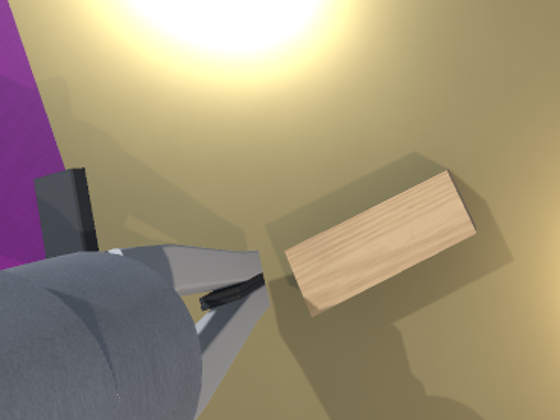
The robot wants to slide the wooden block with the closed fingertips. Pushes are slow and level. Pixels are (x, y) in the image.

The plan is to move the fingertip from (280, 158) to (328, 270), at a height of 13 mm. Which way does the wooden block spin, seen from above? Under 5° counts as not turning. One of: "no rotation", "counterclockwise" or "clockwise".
counterclockwise
